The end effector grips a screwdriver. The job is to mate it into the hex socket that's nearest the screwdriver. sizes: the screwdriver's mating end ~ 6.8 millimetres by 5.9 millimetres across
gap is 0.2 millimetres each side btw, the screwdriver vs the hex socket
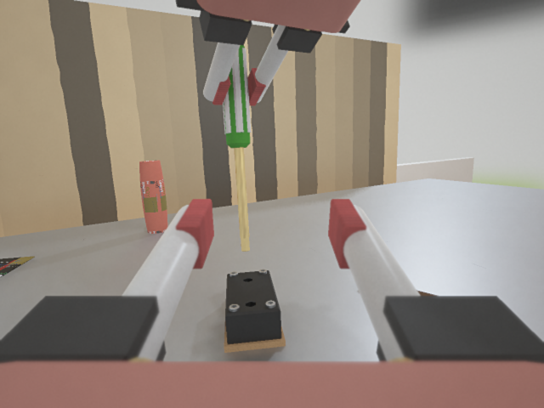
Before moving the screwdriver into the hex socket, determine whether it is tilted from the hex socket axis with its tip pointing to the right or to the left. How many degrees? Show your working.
Tip at [245, 250]
50 mm back along its center line: [241, 181]
If it were straight, that would be at [241, 182]
The difference has a component of 0.4 px to the left
At about 1.43 px/mm, that's 0.4 / 1.43 = 0.3 mm
Its top leans asin(0.3 / 50) = 0° that way
Final answer: 0 deg
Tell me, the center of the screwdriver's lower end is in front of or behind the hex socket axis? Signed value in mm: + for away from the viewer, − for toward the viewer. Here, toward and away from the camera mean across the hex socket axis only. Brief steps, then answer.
Tip at [245, 250], hex socket at [248, 279]
Gap along the axis ≈ 22.3 mm
Pushed straight in, it lands at [247, 279]
Its miss has a component of 0.6 px away from the viewer
Scale that way ≈ 0.57 px/mm
Offset = 0.6 / 0.57 = 1.1 mm
Final answer: +1.1
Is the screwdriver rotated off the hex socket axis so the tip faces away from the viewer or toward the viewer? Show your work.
If it were straight, the screwdriver would be seen about 71° from end-on
It's seen about 75° from end-on
Its top leans 75 - 71 = 4° away from the viewer, so its tip points toward the viewer
Final answer: Toward
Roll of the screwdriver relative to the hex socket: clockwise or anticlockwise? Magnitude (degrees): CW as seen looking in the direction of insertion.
Unclear from this view: somewhere between 13 deg clockwise and 36 deg anticlockwise. I'd look again from closer, or from another side.
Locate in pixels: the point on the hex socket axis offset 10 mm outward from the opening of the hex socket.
[247, 266]
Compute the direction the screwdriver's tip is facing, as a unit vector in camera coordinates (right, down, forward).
[0.05, 0.99, 0.13]
